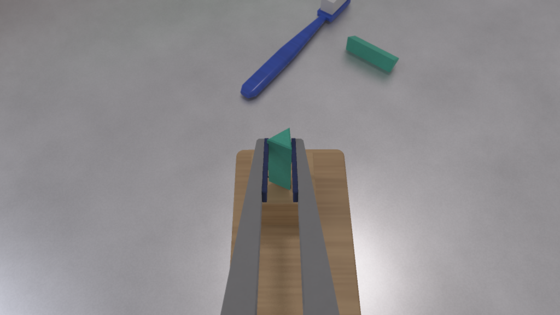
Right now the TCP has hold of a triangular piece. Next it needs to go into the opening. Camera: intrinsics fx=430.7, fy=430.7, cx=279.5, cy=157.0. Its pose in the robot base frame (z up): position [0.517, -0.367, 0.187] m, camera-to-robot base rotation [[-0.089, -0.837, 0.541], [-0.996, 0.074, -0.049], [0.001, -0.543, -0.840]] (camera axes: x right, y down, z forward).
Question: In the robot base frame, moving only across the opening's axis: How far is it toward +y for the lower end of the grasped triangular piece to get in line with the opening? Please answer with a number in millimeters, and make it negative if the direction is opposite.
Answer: 0

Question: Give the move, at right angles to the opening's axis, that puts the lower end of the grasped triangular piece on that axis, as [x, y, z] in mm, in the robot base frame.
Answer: [3.1, -0.5, 0.0]
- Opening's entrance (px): [282, 176]

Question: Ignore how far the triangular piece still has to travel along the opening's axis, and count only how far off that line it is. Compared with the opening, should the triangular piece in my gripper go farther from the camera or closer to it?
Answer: It should go farther from the camera.

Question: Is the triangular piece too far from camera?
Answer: No
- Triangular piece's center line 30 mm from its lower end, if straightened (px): [282, 140]
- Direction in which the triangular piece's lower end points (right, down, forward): [0.00, 0.54, 0.84]

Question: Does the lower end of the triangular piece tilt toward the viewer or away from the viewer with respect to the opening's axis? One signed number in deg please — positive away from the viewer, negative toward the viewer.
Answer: +0.5
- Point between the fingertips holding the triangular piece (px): [279, 142]

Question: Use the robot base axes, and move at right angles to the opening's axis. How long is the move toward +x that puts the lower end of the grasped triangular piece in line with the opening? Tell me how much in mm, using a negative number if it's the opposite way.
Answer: +3
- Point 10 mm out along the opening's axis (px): [283, 164]
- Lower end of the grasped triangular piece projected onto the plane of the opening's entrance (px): [282, 183]

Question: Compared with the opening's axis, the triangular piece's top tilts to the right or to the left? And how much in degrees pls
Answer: Left, 0.1°

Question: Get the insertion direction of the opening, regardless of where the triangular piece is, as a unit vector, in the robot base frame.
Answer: [0.00, 0.00, -1.00]
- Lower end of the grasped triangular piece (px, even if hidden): [282, 180]

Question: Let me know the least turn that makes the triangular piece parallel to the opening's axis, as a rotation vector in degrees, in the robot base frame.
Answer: [0, 0, 0]
